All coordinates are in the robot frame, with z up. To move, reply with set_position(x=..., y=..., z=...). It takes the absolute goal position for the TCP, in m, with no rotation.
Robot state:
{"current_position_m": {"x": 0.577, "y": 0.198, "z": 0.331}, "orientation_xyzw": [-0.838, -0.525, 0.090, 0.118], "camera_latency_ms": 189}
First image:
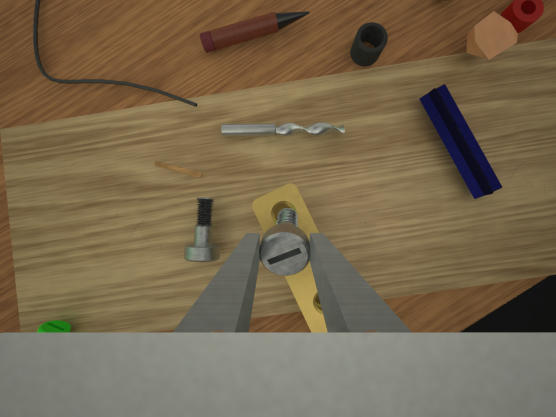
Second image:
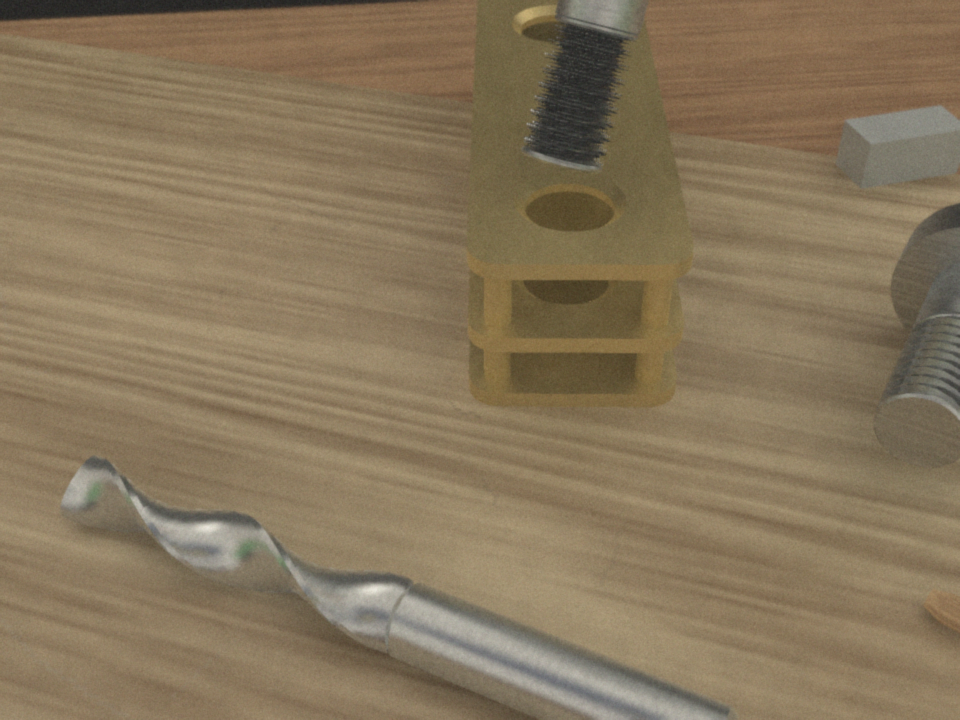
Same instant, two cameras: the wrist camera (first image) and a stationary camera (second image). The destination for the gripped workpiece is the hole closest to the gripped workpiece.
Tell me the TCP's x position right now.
0.577 m
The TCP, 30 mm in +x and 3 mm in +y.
set_position(x=0.607, y=0.201, z=0.331)
